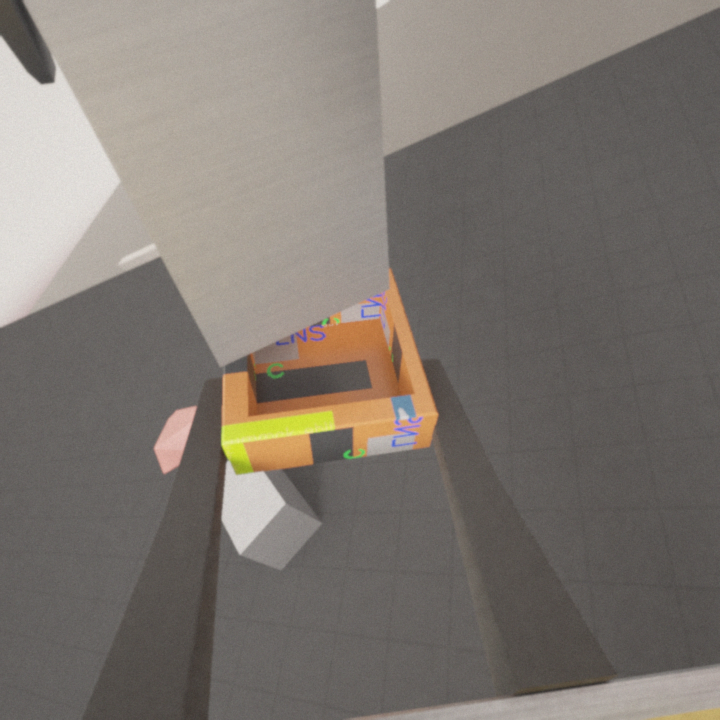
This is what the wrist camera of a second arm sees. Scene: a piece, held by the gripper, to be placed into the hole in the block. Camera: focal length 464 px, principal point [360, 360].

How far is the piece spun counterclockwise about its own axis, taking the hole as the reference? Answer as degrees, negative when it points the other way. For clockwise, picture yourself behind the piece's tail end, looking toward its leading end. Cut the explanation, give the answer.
20
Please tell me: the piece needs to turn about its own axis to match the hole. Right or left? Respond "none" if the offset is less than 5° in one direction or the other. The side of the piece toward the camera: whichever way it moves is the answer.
Left
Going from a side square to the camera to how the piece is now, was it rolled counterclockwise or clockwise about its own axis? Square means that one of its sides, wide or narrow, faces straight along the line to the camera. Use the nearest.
Counterclockwise
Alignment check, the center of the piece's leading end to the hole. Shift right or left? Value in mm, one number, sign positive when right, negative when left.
9.9
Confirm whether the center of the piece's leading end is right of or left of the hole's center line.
Left
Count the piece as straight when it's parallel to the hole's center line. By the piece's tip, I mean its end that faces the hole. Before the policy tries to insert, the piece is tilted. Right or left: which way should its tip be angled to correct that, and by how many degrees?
Left, 6 degrees
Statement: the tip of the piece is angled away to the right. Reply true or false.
true
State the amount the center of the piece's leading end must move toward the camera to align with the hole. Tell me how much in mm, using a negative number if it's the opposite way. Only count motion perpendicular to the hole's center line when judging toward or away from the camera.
5.4
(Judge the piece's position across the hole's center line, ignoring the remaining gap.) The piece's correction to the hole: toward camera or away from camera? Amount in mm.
Toward camera, 5.4 mm.
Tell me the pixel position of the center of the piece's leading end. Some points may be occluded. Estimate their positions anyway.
[273, 273]
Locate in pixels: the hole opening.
[323, 342]
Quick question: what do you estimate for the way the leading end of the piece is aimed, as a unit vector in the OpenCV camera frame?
[0.08, 0.61, 0.79]
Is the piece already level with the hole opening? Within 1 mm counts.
No
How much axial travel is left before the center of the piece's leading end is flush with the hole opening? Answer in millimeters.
20.0 mm
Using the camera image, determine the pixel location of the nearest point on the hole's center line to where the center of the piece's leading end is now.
[318, 284]
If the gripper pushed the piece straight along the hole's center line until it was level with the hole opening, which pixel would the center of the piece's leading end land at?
[283, 331]
